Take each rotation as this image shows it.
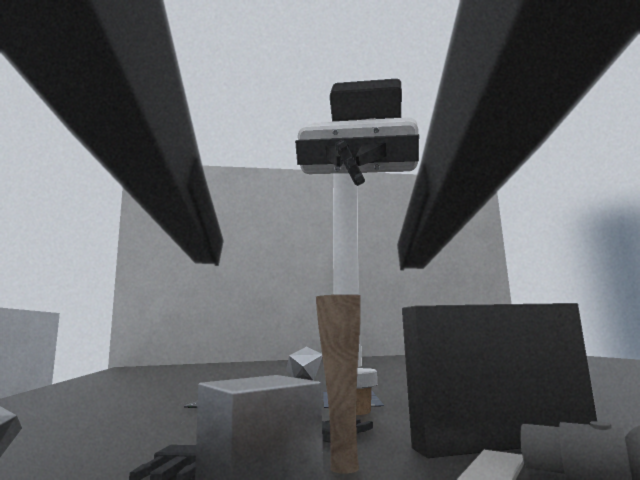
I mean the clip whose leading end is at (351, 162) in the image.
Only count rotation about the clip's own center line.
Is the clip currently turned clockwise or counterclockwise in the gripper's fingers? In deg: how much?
counterclockwise, 27 deg
